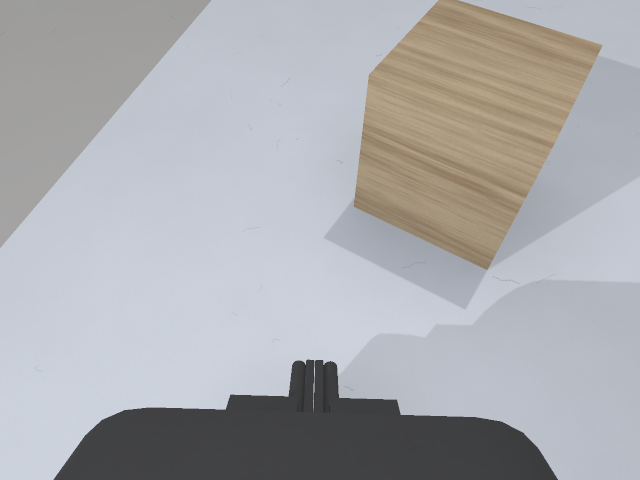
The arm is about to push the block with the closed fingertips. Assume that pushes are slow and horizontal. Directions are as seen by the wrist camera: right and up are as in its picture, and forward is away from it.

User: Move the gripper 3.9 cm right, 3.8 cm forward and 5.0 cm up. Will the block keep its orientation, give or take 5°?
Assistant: Yes

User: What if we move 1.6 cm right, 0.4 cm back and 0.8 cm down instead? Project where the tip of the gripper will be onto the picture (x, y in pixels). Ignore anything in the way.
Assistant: (379, 426)
